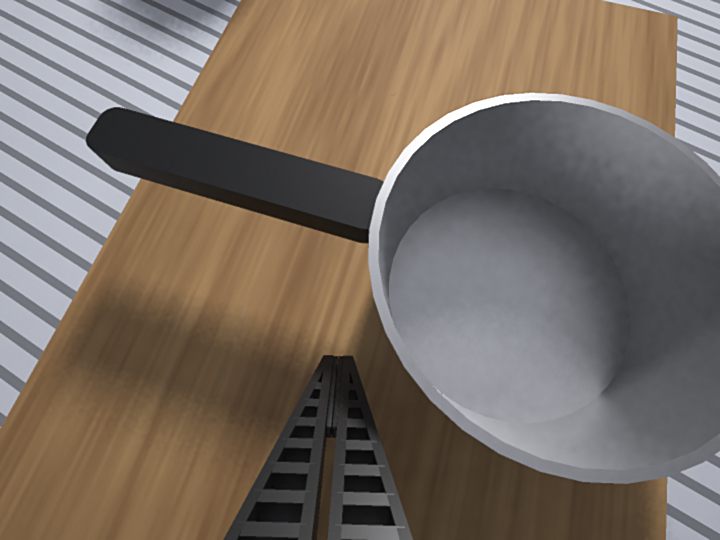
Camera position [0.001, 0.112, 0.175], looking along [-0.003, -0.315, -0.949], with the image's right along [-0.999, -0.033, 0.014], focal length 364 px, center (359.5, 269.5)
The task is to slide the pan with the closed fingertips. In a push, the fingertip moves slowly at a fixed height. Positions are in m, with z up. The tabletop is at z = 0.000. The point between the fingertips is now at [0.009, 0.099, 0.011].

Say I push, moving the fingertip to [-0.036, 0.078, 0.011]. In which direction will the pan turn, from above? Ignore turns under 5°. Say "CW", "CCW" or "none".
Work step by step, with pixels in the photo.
The push goes from [338, 360] to [437, 315].
In the photo, it goes mostly right.
The center of mass is at [507, 278]. Projected to the push's height, it's at [498, 285].
The push's line passes through the center of mass.
Pushing right, through the center of mass, slides it with almost no turn.
Answer: none

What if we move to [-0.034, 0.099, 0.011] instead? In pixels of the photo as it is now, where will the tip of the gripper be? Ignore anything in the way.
[435, 363]

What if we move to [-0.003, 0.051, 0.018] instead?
[367, 254]

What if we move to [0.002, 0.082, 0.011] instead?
[354, 321]

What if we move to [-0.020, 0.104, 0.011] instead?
[404, 374]
